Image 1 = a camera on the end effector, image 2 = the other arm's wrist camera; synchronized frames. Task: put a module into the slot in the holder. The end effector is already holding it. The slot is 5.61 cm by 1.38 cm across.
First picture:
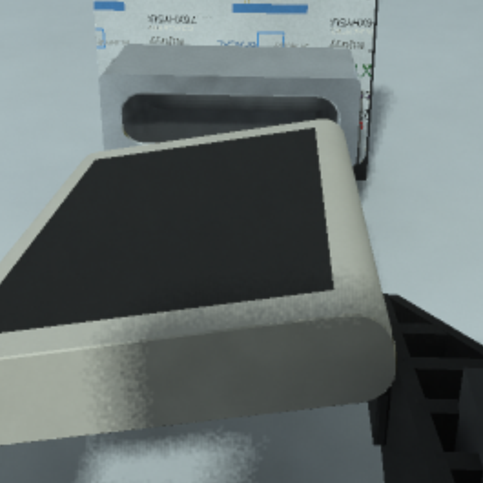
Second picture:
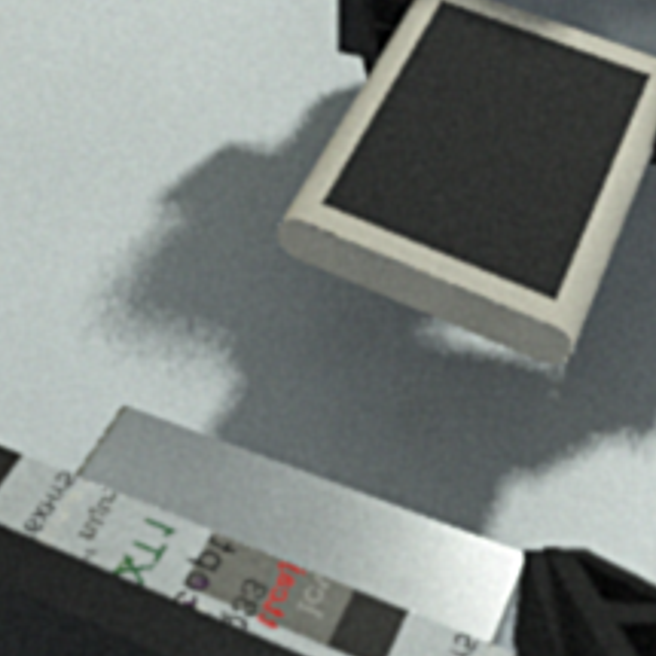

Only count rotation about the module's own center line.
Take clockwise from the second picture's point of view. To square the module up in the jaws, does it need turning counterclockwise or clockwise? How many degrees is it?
10.0° counterclockwise
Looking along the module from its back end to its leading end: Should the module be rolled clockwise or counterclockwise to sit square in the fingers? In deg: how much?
10.0° clockwise
